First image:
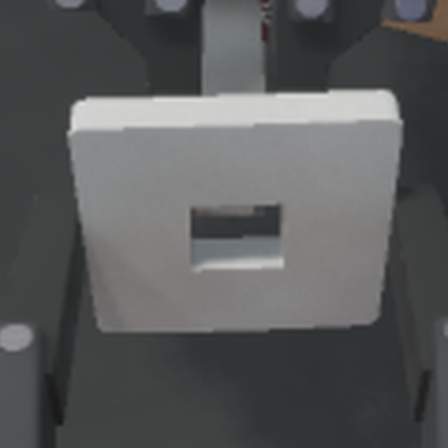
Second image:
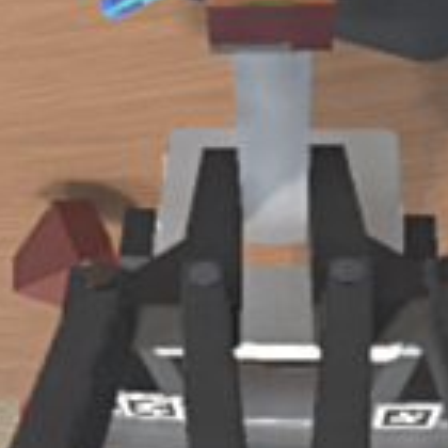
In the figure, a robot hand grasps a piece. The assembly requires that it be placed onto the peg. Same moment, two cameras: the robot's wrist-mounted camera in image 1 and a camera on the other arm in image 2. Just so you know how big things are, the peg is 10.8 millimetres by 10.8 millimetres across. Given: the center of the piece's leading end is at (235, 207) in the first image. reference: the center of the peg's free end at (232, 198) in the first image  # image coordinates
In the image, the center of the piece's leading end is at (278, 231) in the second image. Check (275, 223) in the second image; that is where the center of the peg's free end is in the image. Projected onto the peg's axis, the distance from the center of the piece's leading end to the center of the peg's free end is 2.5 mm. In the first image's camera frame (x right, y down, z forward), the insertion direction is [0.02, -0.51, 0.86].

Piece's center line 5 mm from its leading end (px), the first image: (237, 231)
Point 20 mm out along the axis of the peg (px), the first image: (232, 291)
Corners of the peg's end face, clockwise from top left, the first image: (211, 180), (255, 182), (252, 215), (209, 213)
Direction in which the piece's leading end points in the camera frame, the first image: [0.00, -0.58, 0.82]
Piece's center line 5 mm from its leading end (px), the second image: (279, 242)
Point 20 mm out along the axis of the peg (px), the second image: (276, 273)
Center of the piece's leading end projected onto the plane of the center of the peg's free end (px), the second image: (278, 224)
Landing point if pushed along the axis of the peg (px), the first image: (235, 196)
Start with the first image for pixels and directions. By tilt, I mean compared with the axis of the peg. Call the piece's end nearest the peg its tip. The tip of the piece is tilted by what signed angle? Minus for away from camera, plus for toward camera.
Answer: +5°
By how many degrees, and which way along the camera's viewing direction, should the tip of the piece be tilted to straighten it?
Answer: 5° away from the camera
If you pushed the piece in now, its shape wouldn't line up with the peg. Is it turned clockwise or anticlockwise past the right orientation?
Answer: It's turned anticlockwise past it.
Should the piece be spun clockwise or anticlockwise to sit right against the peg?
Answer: clockwise
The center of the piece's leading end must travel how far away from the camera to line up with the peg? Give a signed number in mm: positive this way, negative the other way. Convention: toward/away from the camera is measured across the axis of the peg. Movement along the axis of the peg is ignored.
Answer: 0.3
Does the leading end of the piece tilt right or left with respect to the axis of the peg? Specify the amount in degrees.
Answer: 1° left
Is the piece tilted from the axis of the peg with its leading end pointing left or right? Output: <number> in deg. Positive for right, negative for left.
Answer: -1
